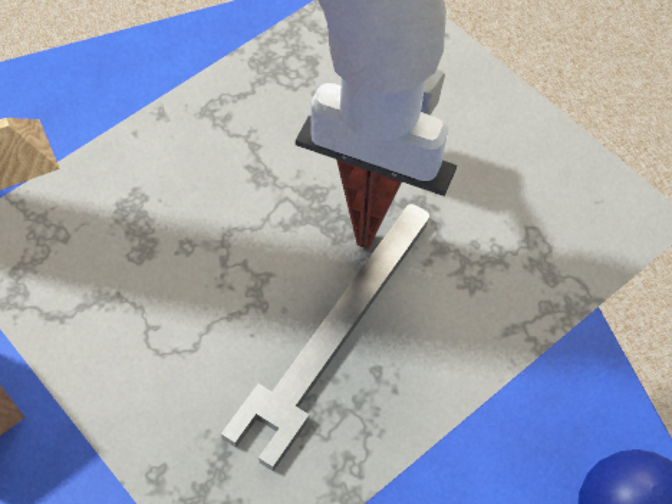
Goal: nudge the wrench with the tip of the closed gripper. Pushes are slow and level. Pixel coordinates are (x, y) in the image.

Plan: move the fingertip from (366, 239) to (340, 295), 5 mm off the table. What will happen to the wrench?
It slides along with almost no turn.
